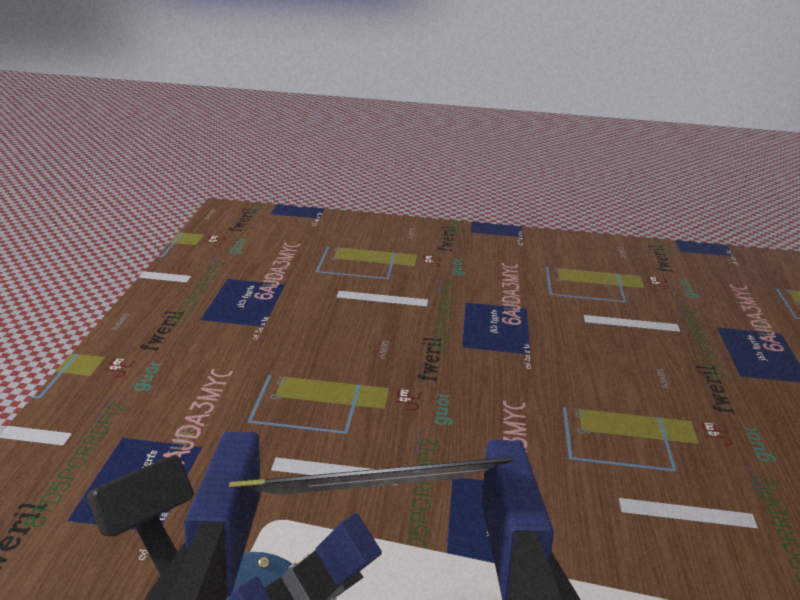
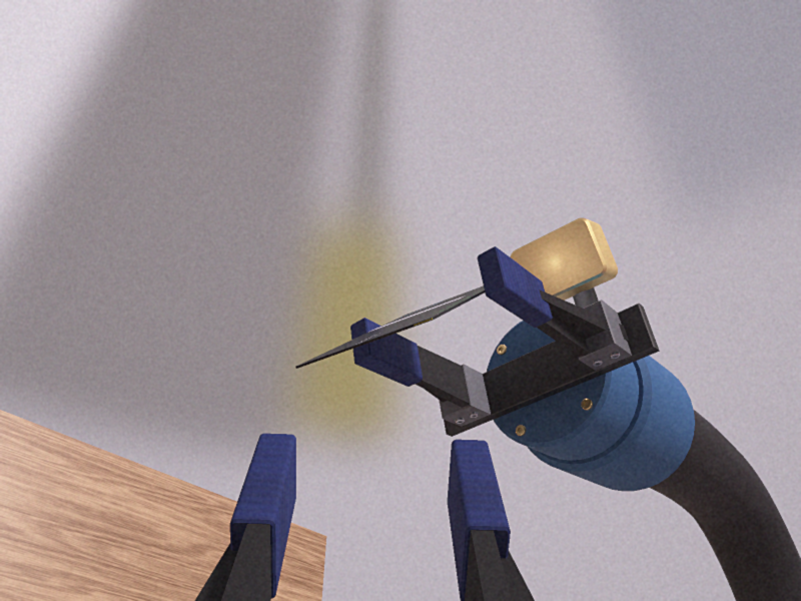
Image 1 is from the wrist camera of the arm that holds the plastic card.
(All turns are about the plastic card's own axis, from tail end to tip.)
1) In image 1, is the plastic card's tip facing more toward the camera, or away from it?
Away
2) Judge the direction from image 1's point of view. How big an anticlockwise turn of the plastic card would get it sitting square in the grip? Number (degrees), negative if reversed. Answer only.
-7
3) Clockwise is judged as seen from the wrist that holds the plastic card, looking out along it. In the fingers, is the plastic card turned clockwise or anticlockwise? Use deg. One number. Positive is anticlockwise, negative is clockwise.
7
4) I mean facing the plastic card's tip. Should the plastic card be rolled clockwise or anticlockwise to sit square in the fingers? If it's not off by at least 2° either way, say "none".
Anticlockwise
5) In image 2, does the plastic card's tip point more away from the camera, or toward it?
Toward
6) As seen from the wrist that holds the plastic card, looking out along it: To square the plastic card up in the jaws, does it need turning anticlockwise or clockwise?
Clockwise
